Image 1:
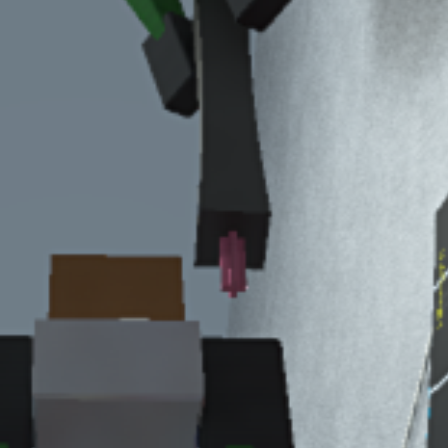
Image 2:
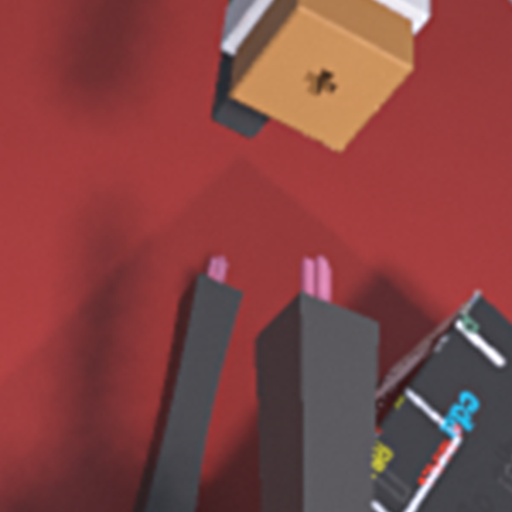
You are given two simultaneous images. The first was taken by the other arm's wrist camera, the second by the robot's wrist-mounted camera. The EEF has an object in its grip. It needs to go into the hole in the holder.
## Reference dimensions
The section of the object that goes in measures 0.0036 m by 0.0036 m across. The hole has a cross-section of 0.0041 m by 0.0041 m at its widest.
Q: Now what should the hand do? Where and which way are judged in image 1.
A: Tilt the object's back end 3° left and 6° to the near side, pivoting on its tip. Move the object 16.3 mm left and 12.5 mm to the near side. Then slide it straight in.
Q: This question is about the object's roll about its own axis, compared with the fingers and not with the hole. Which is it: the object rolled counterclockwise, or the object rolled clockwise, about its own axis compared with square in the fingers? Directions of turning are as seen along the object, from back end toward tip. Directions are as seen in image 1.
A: clockwise
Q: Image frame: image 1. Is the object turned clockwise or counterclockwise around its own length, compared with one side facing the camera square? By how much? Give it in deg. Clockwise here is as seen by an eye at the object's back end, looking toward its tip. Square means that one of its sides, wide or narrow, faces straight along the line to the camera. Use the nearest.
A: Unclear from this view: probably between 3° clockwise and 33° counterclockwise. A closer look or another angle would help.
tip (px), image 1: (233, 289)
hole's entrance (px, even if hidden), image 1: (114, 297)
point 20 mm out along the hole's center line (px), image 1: (113, 193)
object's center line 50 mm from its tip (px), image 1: (225, 101)
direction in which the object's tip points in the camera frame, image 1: [-0.07, 0.74, -0.67]
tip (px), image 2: (315, 265)
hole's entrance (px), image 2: (320, 82)
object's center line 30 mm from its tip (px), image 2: (316, 454)
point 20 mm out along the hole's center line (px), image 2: (314, 178)
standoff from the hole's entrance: 11.8 mm
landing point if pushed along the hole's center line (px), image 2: (318, 208)
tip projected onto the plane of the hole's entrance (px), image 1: (239, 352)
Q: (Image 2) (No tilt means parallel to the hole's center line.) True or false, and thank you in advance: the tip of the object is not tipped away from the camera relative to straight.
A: True
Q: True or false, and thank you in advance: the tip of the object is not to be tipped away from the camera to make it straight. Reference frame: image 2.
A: False
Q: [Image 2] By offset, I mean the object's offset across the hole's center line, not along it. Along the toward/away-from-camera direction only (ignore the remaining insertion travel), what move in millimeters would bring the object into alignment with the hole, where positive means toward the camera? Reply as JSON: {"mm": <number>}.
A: {"mm": 20.6}
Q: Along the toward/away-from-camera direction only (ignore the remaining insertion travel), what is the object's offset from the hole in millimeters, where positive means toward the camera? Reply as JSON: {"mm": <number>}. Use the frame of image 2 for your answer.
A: {"mm": -20.6}
